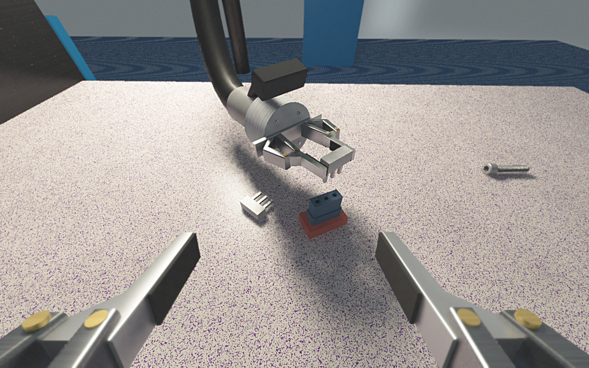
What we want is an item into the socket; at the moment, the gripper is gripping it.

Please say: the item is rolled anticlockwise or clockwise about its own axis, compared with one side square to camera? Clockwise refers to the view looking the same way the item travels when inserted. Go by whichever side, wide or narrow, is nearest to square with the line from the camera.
clockwise
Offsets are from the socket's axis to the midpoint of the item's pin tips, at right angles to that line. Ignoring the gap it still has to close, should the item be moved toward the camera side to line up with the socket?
Yes
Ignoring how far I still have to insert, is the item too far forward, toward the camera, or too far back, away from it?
It's too far back.
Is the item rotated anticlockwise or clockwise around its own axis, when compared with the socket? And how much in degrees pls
15 degrees anticlockwise
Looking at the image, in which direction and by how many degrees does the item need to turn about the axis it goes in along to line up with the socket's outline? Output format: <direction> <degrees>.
clockwise 15
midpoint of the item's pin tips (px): (331,177)
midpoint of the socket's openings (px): (326,197)
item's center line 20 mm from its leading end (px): (334,164)
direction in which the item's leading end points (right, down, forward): [-0.04, 0.69, 0.73]
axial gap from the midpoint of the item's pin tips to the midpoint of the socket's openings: 22.0 mm
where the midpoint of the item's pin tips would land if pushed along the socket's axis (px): (329,190)
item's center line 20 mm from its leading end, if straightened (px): (334,164)
